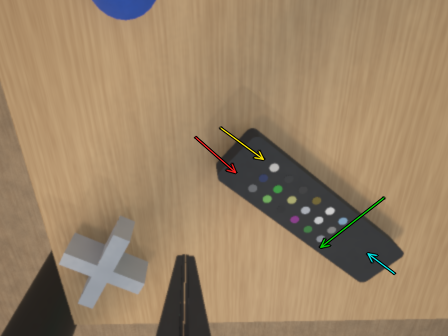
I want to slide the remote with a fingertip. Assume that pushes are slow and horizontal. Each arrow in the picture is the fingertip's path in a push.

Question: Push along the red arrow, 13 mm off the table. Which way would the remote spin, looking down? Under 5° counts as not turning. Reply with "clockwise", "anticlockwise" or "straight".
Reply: straight
